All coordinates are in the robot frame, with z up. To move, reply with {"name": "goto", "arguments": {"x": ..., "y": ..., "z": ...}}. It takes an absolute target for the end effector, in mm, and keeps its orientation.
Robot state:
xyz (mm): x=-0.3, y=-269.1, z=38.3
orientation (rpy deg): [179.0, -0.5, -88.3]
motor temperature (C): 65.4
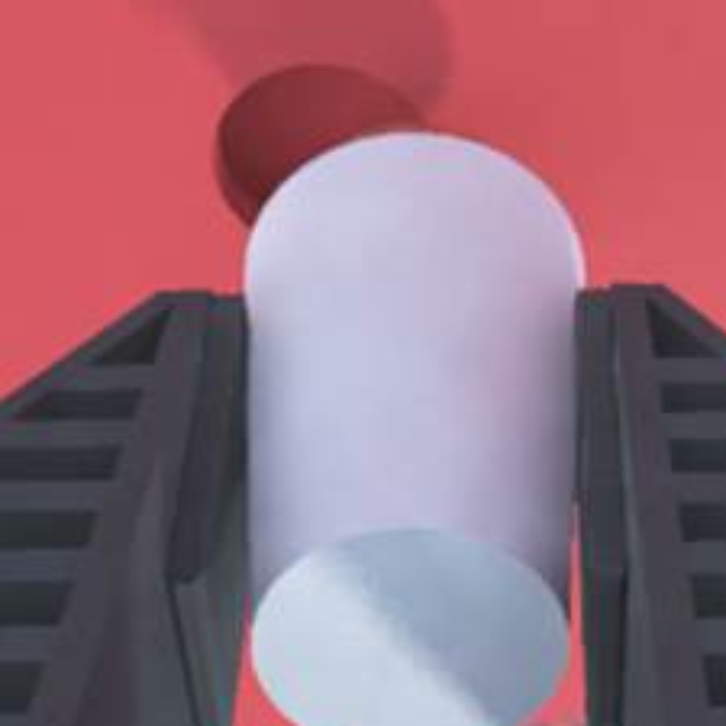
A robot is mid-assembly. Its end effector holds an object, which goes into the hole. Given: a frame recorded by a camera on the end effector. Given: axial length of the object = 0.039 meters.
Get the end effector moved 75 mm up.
{"name": "goto", "arguments": {"x": -0.3, "y": -269.1, "z": 113.3}}
